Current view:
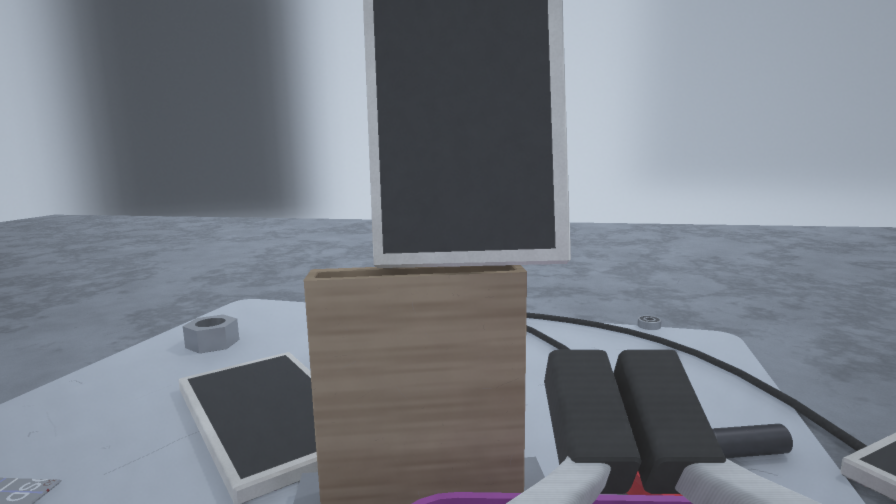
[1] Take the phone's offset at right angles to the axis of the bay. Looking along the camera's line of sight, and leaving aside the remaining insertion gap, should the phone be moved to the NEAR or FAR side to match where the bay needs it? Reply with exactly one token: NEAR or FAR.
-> FAR
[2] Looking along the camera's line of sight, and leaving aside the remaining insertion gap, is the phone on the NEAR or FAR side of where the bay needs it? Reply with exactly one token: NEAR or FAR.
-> NEAR
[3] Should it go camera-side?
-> No.
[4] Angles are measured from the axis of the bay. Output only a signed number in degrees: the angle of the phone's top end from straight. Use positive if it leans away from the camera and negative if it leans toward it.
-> 10
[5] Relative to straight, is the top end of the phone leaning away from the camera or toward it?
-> It leans 10 degrees away from the camera.
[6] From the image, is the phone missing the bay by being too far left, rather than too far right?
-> No
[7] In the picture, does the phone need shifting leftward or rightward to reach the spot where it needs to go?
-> It needs shifting leftward.
